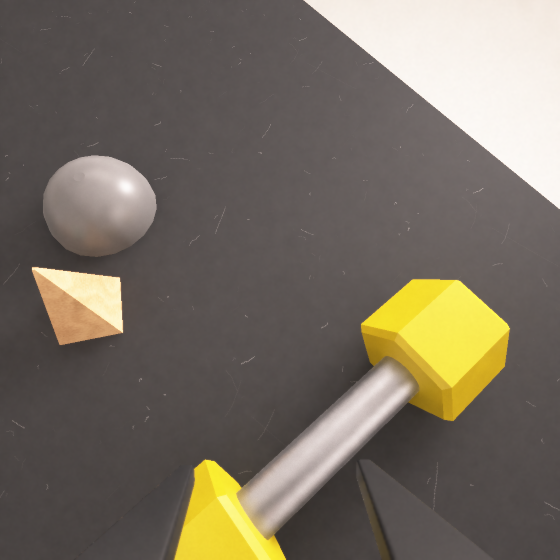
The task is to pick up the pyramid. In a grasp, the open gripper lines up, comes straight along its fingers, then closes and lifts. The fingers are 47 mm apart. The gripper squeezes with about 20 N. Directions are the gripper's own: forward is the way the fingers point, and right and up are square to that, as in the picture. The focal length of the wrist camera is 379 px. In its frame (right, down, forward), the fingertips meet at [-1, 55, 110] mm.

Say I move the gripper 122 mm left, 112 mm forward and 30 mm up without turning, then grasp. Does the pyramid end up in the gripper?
Yes

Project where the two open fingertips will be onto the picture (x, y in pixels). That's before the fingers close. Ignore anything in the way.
[9, 292] and [95, 290]

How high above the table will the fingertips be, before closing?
34 mm

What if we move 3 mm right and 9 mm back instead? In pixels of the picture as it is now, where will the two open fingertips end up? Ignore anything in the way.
[198, 497] and [374, 492]

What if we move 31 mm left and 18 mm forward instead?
[111, 437] and [252, 433]
